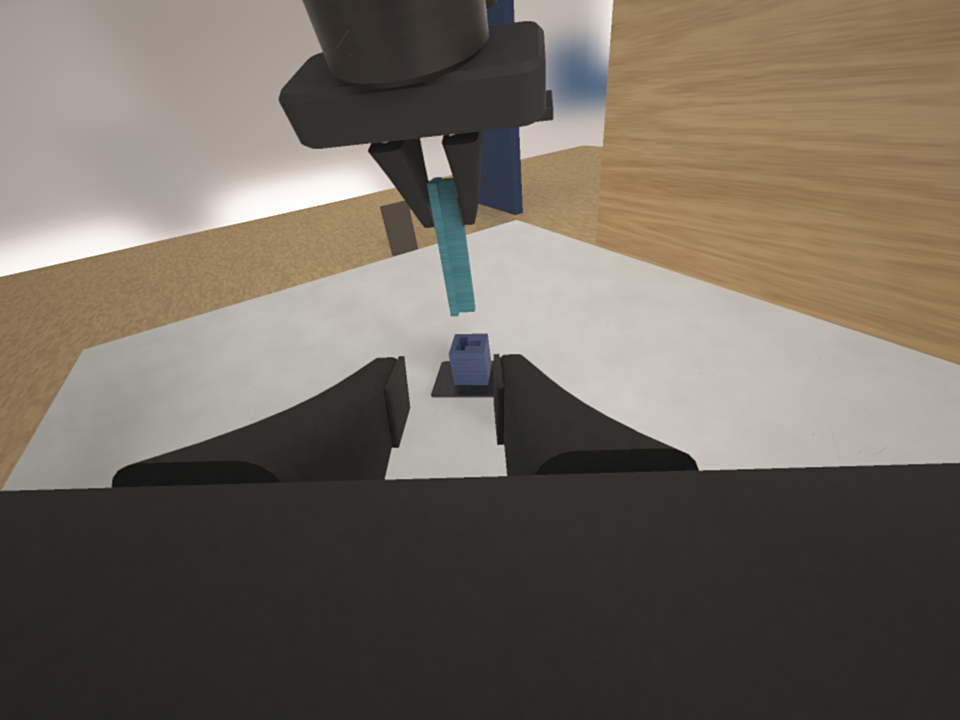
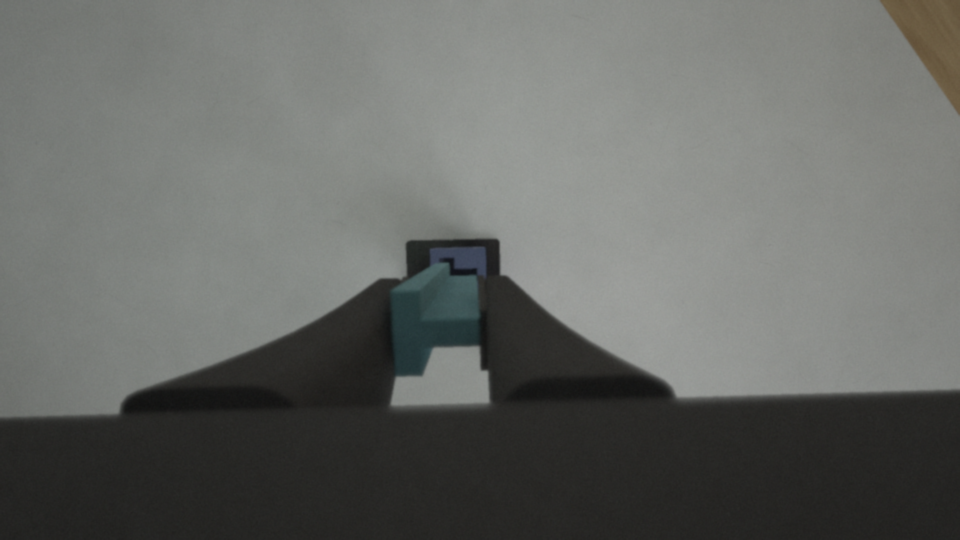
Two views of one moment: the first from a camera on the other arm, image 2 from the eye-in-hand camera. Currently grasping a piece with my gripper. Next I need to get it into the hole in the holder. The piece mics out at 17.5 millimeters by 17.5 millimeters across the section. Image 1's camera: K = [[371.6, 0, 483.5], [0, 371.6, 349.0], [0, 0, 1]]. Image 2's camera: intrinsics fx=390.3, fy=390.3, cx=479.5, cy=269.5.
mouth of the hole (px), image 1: [468, 343]
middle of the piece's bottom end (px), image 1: [464, 310]
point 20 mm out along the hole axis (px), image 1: [465, 322]
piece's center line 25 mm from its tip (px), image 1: [459, 280]
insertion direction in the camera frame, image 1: [0.10, 0.81, 0.57]
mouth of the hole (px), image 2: [458, 276]
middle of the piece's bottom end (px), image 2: [456, 282]
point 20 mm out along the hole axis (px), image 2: [456, 280]
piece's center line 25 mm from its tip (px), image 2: [453, 289]
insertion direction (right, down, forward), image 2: [-0.02, -0.08, 1.00]
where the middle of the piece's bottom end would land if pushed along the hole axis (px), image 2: [459, 276]
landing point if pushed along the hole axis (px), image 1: [469, 343]
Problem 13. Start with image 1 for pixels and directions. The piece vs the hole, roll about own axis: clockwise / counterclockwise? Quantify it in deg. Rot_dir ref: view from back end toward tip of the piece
0°
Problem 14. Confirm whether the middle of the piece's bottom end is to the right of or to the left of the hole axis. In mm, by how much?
0.3 mm right
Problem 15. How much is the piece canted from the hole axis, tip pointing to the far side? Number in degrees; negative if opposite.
0
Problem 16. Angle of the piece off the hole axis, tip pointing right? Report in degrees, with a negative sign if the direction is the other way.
0
